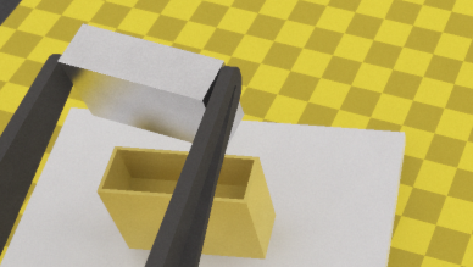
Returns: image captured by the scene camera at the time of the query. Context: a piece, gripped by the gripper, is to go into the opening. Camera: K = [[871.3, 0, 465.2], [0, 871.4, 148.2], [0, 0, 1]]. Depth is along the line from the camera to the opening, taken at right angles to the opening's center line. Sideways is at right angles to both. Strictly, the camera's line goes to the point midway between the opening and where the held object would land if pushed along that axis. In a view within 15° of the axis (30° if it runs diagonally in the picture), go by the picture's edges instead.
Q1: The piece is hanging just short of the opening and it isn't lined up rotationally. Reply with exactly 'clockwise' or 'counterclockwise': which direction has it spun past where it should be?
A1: clockwise
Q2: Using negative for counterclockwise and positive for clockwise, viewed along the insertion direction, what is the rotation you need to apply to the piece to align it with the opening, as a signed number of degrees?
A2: -12°
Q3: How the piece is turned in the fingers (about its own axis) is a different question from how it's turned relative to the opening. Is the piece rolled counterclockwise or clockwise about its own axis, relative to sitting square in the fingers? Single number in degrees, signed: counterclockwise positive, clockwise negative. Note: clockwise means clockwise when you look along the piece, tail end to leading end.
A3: -12
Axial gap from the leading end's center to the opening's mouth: 0.0300 m
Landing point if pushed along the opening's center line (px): (185, 157)
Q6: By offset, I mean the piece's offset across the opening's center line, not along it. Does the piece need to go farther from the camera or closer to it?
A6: Closer to the camera, by 7.2 mm.
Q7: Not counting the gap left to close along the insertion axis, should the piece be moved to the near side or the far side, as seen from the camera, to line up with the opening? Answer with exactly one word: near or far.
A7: near
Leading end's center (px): (168, 115)
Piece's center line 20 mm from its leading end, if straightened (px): (155, 83)
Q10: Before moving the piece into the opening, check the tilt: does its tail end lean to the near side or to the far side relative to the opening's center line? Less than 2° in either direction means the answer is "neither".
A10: Near side
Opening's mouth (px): (179, 173)
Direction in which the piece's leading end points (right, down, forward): [-0.01, 0.51, 0.86]
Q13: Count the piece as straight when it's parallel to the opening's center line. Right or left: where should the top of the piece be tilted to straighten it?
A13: right
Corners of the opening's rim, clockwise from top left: (117, 149), (254, 159), (243, 199), (101, 188)
